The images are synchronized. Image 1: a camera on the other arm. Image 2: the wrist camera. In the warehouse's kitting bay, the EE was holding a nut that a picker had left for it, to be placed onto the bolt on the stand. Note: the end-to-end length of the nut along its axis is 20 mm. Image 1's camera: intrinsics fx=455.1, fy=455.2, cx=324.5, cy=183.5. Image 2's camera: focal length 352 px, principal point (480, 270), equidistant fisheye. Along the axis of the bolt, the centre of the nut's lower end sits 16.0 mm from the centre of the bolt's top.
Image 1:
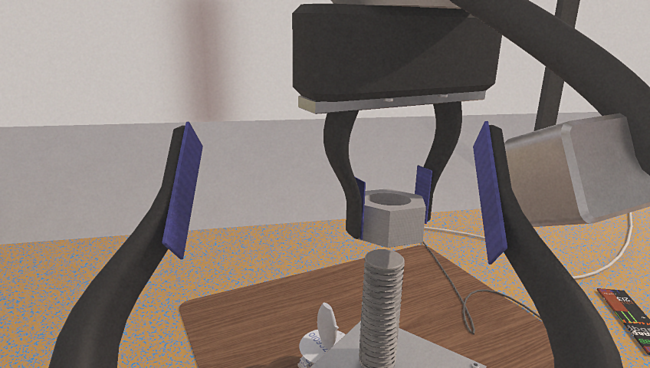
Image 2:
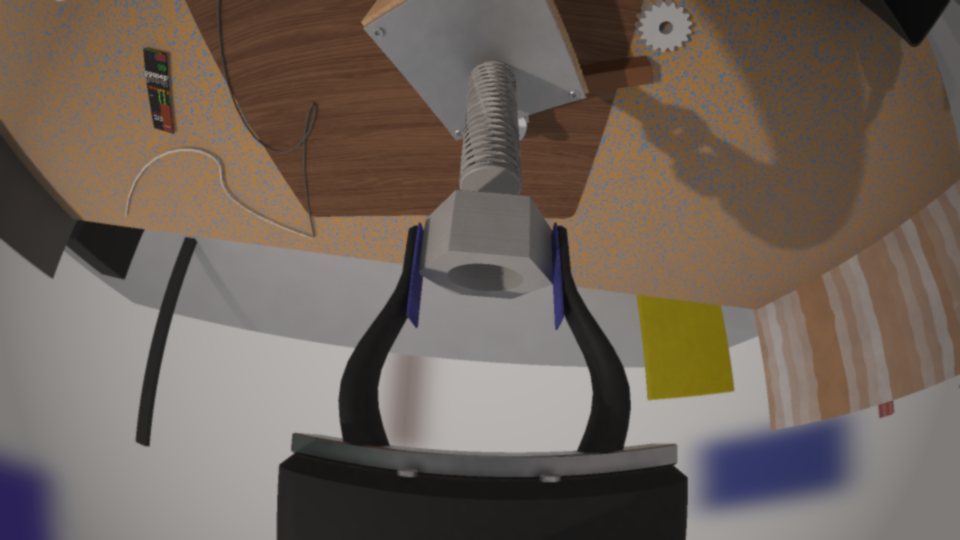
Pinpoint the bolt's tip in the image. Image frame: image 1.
(384, 257)
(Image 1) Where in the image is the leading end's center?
(386, 233)
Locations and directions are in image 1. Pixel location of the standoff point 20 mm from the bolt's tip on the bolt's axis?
(386, 226)
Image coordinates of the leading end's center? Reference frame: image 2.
(489, 223)
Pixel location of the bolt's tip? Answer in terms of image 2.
(490, 188)
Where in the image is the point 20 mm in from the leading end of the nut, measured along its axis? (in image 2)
(485, 277)
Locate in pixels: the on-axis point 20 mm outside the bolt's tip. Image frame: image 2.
(489, 233)
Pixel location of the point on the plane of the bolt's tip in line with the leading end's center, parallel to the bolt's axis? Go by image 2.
(490, 188)
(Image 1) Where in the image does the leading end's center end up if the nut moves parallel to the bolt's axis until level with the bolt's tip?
(384, 257)
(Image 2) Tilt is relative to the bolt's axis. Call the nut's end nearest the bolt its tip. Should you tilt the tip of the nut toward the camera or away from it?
away
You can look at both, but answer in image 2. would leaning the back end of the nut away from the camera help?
no
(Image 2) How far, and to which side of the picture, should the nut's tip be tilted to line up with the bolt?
3° to the left
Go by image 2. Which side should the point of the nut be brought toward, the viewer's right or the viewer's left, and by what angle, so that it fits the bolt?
The viewer's left, 3°
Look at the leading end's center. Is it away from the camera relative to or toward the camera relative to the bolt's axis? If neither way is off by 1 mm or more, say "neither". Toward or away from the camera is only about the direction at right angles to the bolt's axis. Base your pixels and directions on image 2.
neither
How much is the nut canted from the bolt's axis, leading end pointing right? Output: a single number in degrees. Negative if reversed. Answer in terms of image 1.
0
